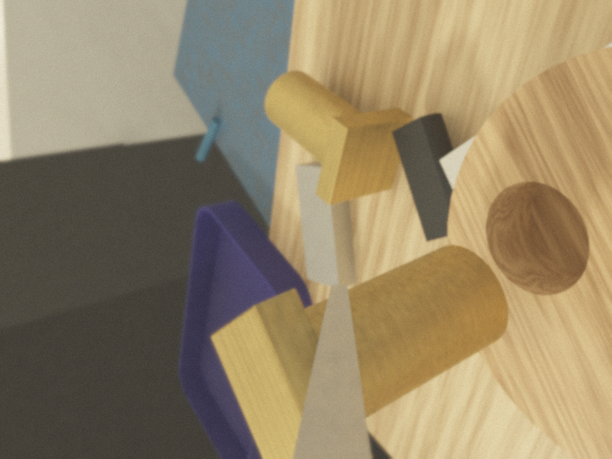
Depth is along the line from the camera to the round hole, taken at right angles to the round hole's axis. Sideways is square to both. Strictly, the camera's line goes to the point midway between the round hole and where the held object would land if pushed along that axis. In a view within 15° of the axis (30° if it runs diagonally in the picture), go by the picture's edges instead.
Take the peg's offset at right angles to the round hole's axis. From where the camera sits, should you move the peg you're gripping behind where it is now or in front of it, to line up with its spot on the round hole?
In front

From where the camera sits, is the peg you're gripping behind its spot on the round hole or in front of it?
Behind

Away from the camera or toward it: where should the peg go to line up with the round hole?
Toward it

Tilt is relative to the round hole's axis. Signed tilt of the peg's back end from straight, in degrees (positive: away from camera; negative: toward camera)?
+6°

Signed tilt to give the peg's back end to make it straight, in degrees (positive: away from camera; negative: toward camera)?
-6°

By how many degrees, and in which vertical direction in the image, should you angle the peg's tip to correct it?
4° down

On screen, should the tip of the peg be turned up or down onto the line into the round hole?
down

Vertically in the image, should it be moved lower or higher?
Higher

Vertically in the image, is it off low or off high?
Low
